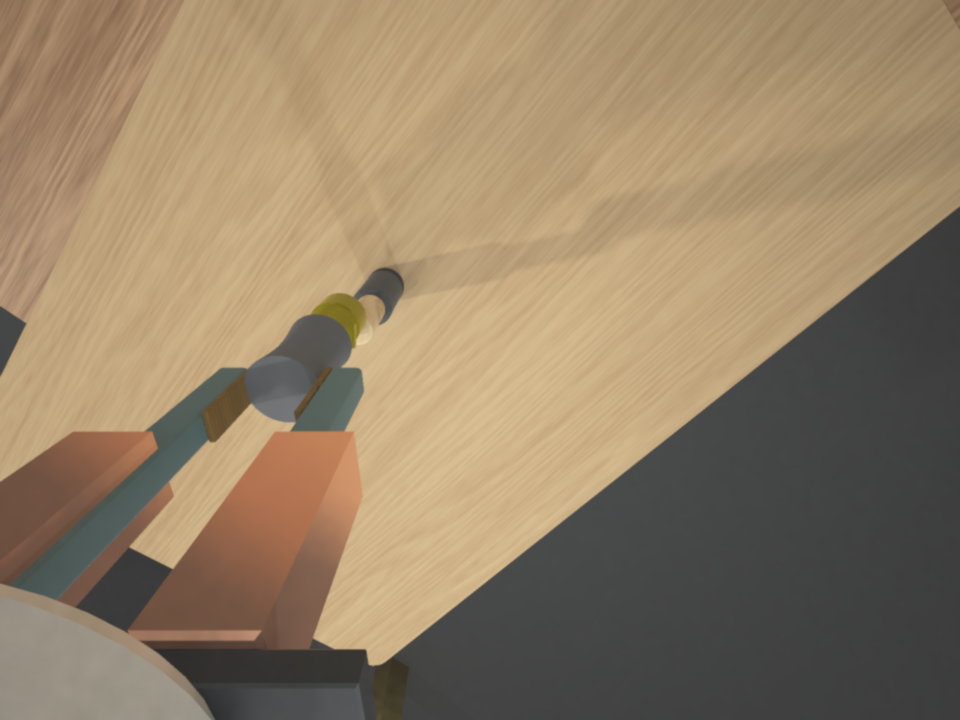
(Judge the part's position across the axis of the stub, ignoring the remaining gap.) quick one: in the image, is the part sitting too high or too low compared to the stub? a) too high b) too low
a
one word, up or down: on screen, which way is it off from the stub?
up
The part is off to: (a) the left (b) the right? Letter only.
a
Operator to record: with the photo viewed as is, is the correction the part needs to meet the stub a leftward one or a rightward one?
Rightward
